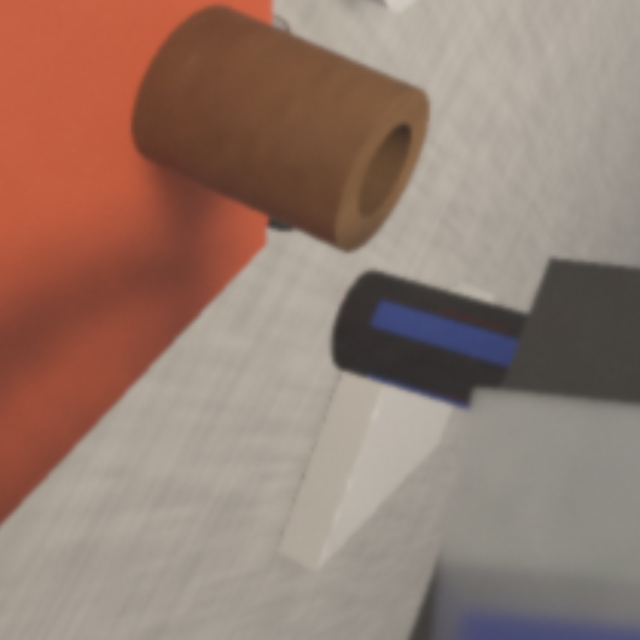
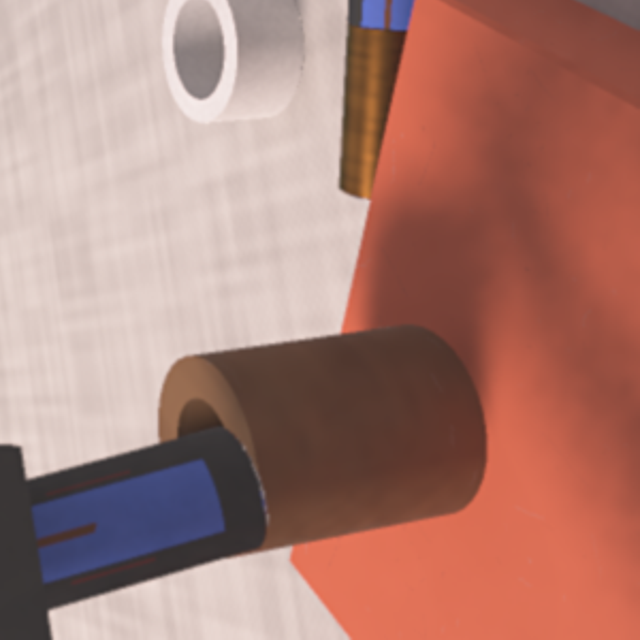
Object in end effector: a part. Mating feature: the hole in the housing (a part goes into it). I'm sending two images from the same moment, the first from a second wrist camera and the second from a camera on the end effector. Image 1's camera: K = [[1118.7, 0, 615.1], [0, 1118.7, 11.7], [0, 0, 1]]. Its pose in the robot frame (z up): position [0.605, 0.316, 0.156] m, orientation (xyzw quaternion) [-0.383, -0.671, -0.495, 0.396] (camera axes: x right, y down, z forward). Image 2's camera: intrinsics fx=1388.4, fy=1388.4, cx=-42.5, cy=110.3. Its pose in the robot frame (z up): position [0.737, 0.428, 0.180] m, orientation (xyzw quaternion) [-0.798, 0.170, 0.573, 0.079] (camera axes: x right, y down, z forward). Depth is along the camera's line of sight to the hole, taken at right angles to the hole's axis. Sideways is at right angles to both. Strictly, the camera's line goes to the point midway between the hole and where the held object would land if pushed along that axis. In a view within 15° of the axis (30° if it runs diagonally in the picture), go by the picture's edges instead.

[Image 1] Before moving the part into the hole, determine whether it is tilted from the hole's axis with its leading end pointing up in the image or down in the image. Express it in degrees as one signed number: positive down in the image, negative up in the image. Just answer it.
+8

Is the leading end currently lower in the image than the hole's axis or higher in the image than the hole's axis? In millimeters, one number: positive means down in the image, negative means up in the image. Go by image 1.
+15.2

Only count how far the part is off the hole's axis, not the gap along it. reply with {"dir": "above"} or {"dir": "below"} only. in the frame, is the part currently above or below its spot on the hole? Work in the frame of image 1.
{"dir": "below"}

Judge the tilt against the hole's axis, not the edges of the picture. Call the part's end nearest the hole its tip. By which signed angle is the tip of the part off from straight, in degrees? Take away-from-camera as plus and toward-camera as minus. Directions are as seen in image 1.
+6°

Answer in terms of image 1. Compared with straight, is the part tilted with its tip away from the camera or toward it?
It's tilted with its tip away from the camera.

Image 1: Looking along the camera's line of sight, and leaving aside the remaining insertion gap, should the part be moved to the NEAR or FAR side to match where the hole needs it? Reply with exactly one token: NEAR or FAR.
FAR

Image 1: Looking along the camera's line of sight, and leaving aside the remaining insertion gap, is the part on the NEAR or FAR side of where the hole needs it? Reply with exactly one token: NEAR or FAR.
NEAR
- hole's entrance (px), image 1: (385, 170)
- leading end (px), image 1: (354, 318)
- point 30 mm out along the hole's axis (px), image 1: (634, 281)
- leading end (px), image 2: (241, 486)
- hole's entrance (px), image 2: (204, 455)
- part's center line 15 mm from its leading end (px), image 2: (77, 532)
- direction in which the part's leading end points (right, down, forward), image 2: [0.96, -0.20, 0.22]
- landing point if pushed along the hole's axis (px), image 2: (291, 477)
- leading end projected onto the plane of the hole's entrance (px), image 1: (313, 298)

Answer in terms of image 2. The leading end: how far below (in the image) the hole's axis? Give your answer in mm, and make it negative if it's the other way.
+3.2

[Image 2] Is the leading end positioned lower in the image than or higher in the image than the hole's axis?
lower
